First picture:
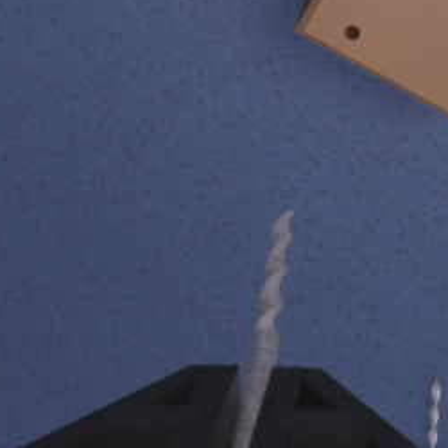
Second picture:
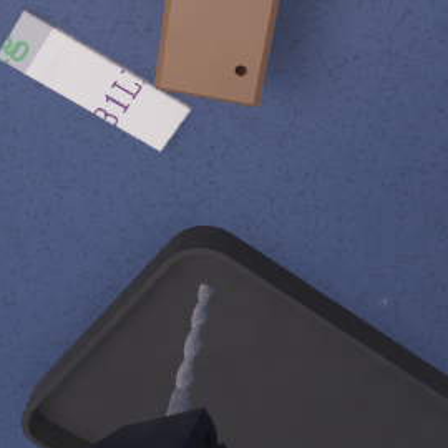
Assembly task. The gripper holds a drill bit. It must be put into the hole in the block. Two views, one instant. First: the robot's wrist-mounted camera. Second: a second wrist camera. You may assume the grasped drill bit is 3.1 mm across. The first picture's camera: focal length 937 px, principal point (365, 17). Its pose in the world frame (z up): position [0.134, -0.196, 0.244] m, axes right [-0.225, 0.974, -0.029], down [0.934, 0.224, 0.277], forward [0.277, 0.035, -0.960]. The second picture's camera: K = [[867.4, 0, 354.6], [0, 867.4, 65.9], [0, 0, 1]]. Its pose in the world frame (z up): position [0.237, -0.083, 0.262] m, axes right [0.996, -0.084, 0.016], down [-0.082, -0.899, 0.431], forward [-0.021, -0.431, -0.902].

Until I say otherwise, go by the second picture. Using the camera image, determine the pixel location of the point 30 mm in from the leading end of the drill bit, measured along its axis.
(180, 400)
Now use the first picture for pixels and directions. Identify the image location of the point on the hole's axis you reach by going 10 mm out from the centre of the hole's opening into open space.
(350, 46)
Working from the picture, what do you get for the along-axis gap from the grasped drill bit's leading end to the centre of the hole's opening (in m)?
0.0889 m
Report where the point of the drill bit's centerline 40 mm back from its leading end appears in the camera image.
(254, 406)
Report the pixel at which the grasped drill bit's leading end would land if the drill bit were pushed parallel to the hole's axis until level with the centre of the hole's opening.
(327, 34)
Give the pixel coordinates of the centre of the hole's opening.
(352, 33)
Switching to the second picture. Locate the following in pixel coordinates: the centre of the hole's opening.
(240, 71)
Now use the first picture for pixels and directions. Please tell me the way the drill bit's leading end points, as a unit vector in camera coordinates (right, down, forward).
[-0.01, -0.27, 0.96]
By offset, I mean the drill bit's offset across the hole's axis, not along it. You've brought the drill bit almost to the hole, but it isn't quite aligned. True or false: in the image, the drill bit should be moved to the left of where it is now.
False
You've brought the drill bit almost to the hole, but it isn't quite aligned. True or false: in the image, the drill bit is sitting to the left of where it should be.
True
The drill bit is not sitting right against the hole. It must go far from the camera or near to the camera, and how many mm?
Near to the camera, by 1.3 mm.
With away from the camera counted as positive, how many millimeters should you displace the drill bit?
-1.3 mm
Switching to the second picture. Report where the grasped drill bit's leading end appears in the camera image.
(207, 288)
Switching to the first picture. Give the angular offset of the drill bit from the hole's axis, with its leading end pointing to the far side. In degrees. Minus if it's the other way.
1
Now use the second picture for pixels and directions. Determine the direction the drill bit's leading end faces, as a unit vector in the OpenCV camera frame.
[0.00, -0.40, 0.92]
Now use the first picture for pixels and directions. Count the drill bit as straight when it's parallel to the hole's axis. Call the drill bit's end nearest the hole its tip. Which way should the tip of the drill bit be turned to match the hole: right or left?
Right
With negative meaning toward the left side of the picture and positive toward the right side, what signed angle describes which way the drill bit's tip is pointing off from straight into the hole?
-2°
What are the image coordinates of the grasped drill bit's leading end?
(284, 217)
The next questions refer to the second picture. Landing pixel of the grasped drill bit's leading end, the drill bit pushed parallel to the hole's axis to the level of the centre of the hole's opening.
(248, 87)
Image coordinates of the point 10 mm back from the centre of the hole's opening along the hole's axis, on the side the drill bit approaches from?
(237, 86)
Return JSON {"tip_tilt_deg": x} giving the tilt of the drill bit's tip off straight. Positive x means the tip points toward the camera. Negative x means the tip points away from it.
{"tip_tilt_deg": -2}
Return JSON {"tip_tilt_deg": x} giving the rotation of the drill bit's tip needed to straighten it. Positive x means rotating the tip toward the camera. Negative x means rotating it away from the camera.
{"tip_tilt_deg": 2}
